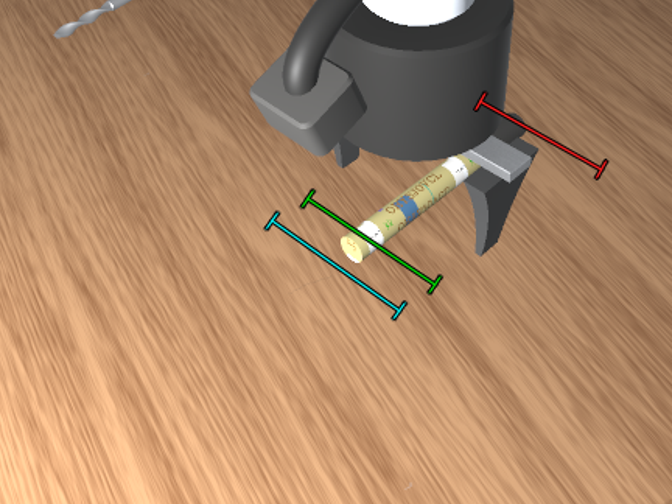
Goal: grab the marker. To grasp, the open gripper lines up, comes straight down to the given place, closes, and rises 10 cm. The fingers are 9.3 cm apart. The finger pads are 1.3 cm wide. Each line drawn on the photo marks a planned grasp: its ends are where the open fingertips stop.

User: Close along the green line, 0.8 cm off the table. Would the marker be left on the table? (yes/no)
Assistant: no
